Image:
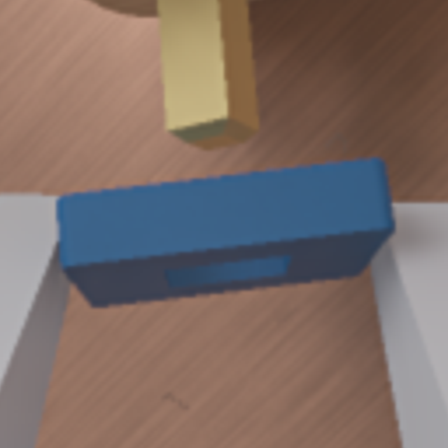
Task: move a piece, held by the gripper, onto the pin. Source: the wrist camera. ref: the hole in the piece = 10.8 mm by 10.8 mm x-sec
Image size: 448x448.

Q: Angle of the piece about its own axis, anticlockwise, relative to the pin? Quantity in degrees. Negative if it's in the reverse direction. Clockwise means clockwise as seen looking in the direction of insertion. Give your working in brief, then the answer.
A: Across its leading end, its midline runs from (72, 226) to (366, 191)
Matched to the pin, that would run from (96, 237) to (357, 177)
So it's rolled about 29° clockwise
=> -29

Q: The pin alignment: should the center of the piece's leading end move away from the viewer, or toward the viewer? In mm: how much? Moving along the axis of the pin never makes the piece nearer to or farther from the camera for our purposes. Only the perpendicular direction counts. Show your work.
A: Leading end at (220, 209), pin at (214, 143)
Gap along the axis ≈ 7.3 mm
Pushed straight on, it lands at (213, 131)
Its miss has a component of 11.6 px toward the viewer
Scale that way ≈ 2.88 px/mm
Offset = 11.6 / 2.88 = 4.0 mm
=> 4.0 mm away

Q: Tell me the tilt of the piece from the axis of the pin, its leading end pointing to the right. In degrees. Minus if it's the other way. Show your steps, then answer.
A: Leading end at (220, 209)
10 mm back along its center line: (233, 320)
If it were straight, that would be at (229, 320)
The difference has a component of 4.3 px to the right
At about 11.44 px/mm, that's 4.3 / 11.44 = 0.4 mm
Its back end leans asin(0.4 / 10) = 2° that way, so its leading end points to the left
=> -2

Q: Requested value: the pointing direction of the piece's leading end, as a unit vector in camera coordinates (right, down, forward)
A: [-0.12, -0.96, 0.26]

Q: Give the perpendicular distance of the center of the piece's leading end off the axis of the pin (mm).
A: 4.0
